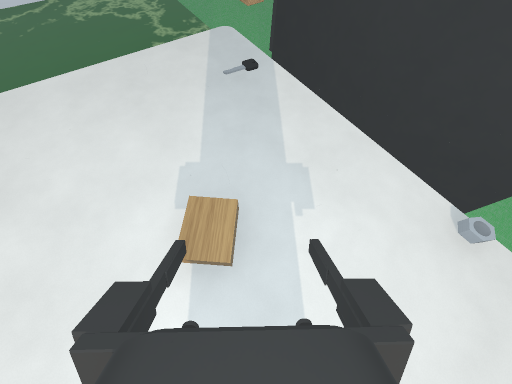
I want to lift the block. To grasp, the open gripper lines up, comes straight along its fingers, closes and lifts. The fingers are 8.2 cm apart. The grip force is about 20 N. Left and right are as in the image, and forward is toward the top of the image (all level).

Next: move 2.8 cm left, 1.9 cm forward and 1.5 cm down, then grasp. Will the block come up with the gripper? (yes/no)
yes

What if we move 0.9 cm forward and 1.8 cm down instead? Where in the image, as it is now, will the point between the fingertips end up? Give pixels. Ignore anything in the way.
[248, 238]

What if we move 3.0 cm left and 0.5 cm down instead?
[204, 247]

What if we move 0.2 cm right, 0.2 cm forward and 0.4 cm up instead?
[251, 242]

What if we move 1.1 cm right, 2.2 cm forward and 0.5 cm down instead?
[263, 217]

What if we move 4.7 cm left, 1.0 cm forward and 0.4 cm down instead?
[181, 231]

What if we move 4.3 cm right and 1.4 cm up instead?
[318, 241]
